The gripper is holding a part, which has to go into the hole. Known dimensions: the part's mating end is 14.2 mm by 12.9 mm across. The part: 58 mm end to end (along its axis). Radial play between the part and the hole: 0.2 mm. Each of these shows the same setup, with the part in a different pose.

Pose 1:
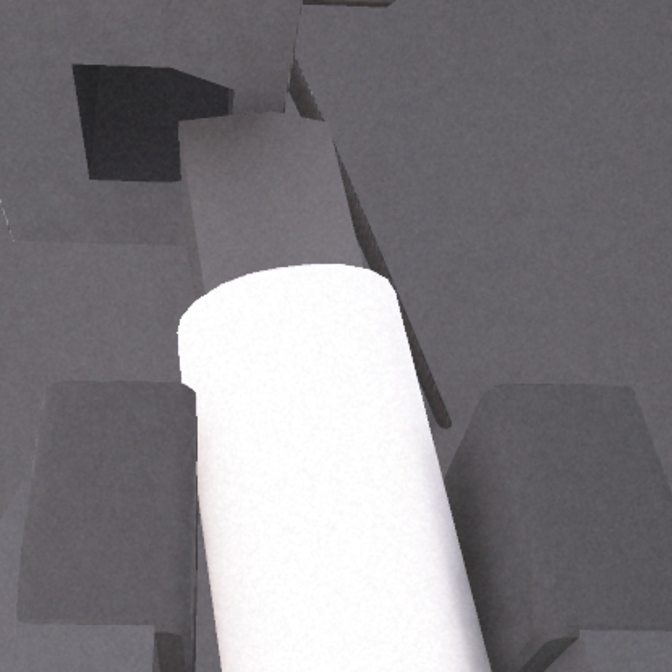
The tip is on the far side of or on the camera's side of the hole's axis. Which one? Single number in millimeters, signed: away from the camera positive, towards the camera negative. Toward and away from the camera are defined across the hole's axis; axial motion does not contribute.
+2.2
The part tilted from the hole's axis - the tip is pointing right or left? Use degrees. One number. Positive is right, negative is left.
-9
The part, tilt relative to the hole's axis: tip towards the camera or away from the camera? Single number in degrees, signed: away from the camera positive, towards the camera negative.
0
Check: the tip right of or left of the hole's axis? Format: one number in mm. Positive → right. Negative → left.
+8.7
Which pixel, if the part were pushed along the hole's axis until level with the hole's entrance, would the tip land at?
(250, 149)

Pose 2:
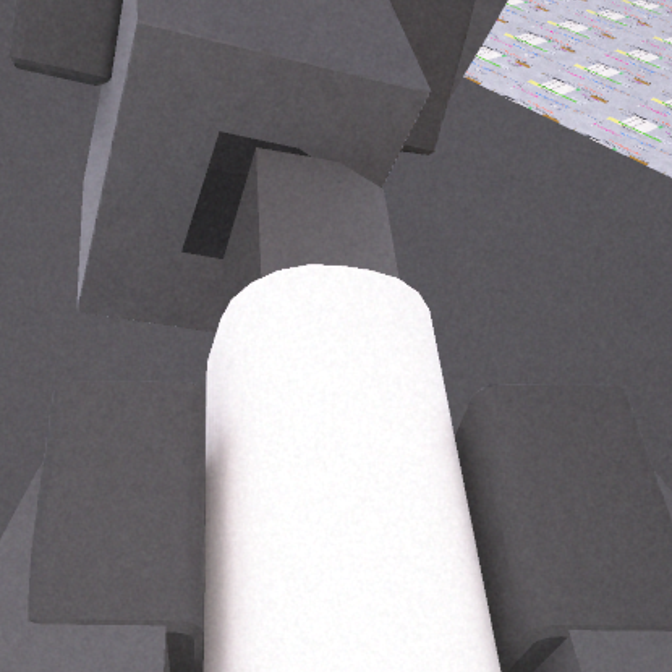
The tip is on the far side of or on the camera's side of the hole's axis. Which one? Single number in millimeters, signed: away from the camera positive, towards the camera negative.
-0.6
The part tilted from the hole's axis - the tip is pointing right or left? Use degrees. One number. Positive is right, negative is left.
+5
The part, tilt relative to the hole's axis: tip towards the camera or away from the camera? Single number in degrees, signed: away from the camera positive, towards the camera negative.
-3
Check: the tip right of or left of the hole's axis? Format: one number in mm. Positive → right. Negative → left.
+3.7
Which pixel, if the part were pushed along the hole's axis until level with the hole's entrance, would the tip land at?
(297, 194)

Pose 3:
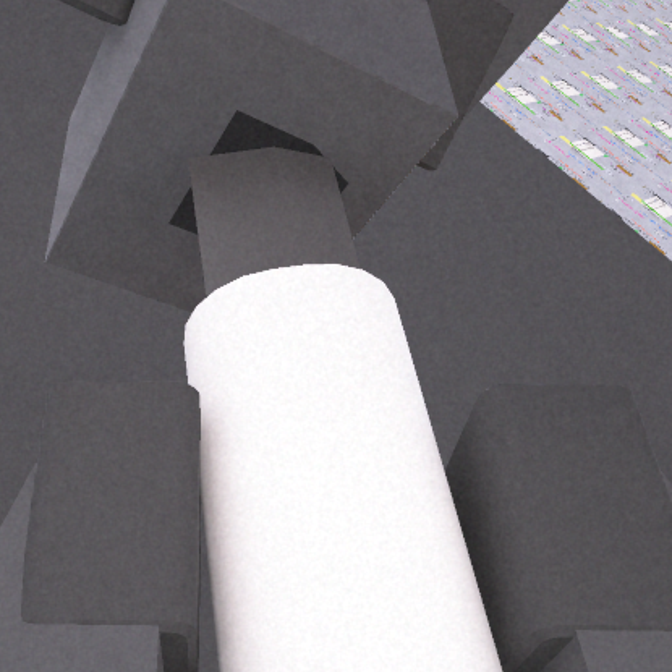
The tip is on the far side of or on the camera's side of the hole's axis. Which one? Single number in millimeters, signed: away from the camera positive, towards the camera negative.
0.0
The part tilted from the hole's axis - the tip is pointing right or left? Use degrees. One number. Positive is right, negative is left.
-6
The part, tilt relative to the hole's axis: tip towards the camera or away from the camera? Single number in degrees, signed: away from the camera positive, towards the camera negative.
-4
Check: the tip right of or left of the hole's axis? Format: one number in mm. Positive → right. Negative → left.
-0.1
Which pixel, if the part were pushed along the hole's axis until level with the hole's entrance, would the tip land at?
(261, 196)

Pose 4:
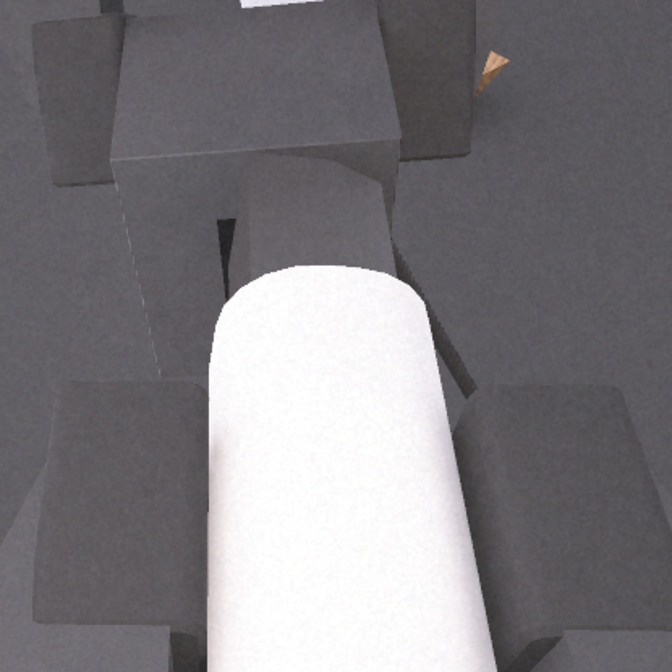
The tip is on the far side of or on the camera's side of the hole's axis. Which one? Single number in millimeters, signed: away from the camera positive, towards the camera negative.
-9.0
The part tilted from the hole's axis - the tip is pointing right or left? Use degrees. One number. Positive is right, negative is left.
0
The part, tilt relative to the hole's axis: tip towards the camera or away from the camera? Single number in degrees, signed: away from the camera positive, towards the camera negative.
0
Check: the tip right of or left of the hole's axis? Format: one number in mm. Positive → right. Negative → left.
+2.3
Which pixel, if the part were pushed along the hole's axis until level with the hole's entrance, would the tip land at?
(301, 200)

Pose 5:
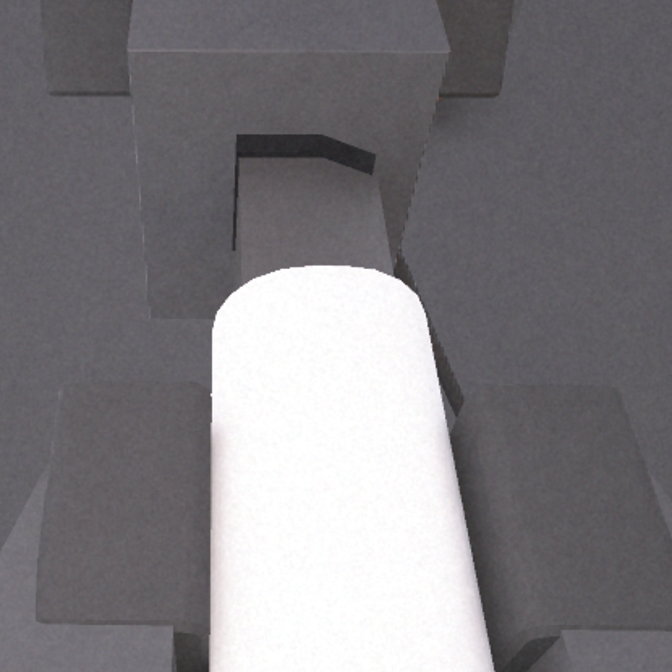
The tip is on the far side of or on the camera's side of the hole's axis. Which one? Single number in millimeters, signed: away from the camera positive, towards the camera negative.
0.0
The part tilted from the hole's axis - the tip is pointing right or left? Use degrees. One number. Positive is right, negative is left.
0
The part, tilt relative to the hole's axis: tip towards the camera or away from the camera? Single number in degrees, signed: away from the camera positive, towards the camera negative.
0
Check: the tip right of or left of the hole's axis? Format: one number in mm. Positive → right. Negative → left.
0.0
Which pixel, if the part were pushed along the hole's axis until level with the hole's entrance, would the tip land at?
(300, 197)
